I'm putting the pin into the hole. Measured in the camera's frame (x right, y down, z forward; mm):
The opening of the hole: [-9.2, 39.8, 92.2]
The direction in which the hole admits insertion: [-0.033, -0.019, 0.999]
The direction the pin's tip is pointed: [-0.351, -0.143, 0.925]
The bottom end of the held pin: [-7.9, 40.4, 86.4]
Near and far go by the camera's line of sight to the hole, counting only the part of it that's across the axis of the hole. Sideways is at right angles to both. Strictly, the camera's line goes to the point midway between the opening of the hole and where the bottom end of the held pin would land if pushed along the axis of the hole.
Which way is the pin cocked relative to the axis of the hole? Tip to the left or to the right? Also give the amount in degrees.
Left, 19°

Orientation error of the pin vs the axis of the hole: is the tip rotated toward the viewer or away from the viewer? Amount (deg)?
Toward, 5°

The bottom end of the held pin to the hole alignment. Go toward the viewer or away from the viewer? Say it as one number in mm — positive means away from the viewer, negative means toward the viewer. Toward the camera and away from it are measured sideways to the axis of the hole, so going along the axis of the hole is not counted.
-0.3

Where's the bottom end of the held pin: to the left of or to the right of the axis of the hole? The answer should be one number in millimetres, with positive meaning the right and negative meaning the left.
1.2
